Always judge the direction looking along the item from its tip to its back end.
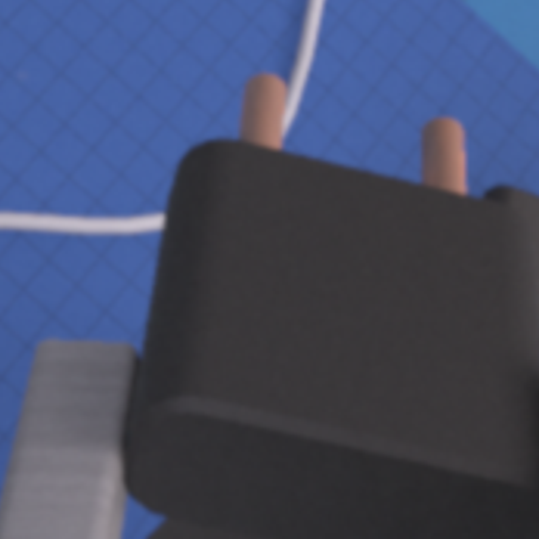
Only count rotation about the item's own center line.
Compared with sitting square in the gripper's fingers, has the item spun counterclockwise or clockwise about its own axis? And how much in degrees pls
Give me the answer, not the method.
14° counterclockwise
